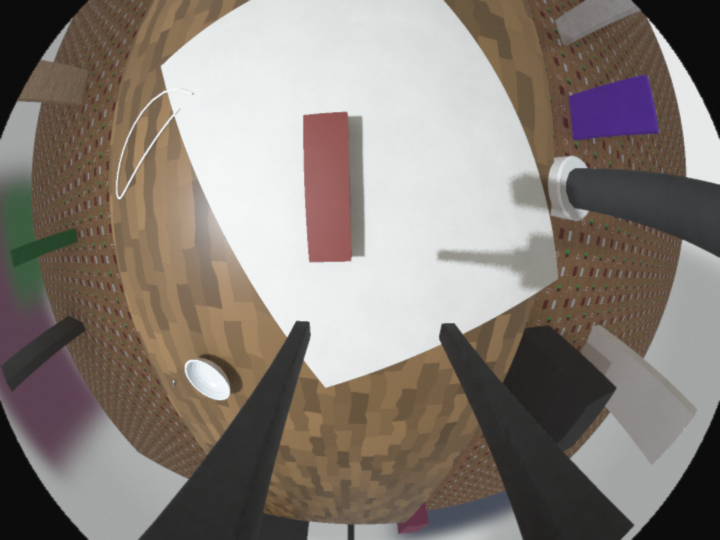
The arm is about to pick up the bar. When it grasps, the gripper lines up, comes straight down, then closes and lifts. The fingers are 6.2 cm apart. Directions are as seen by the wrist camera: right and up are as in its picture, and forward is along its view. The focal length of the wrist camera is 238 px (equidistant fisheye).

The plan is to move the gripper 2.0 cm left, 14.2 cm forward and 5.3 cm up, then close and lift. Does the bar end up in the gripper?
No.
